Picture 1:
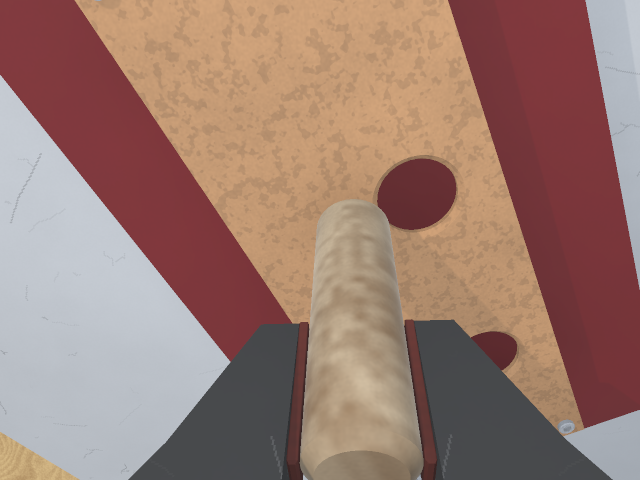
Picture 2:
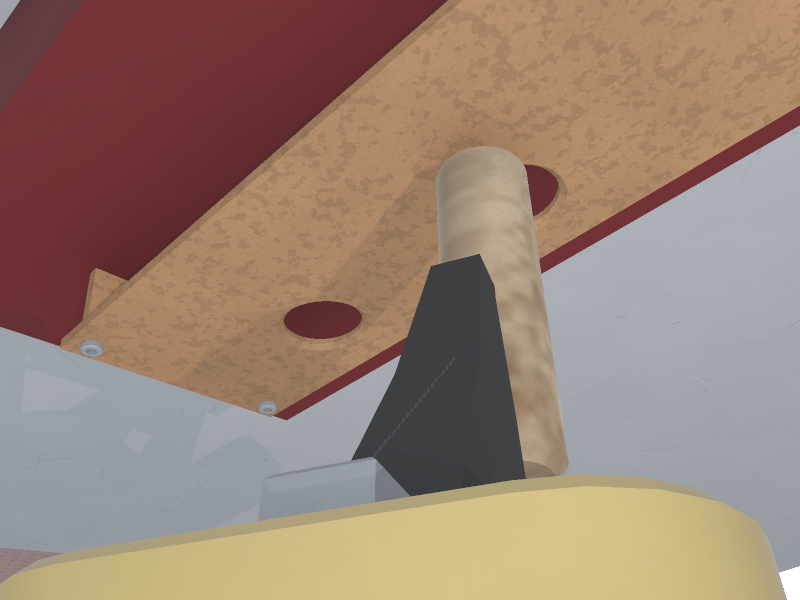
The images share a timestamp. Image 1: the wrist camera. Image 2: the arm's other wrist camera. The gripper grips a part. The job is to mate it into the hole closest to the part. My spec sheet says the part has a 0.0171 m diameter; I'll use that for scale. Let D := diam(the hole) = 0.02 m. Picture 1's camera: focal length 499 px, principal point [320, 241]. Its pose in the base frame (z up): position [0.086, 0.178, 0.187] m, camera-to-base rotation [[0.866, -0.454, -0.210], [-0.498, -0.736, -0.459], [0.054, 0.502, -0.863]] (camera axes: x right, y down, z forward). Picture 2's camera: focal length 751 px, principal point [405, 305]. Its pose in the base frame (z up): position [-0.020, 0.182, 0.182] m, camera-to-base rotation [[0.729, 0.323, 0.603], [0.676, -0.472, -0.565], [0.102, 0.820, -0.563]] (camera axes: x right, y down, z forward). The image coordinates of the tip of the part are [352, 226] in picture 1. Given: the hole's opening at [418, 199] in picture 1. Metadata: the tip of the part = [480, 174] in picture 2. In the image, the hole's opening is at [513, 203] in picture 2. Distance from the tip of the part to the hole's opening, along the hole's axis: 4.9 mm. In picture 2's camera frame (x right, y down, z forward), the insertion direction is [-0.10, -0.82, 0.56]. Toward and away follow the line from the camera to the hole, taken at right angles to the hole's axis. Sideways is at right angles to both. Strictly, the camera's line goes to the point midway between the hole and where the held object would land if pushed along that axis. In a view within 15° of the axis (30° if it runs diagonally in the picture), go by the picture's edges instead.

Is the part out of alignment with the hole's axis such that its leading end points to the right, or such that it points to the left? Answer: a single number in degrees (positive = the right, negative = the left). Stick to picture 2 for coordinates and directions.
5

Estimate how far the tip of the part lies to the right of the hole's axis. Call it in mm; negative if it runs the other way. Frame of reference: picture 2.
-5

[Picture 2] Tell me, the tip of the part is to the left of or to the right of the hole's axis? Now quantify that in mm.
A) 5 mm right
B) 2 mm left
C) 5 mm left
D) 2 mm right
C

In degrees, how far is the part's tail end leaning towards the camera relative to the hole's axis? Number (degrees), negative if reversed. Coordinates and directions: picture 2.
5

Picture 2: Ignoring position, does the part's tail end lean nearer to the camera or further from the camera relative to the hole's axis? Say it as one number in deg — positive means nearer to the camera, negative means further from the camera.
5

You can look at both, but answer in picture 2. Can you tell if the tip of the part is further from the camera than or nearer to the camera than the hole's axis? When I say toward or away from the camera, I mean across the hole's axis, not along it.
Nearer
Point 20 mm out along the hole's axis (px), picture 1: [440, 240]
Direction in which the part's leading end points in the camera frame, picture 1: [0.03, -0.57, 0.82]
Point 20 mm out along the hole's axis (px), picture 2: [532, 279]
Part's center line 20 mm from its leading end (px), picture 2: [487, 252]
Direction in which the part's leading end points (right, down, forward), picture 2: [0.00, -0.79, 0.62]
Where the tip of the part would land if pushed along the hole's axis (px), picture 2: [476, 156]
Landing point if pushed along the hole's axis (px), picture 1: [350, 216]
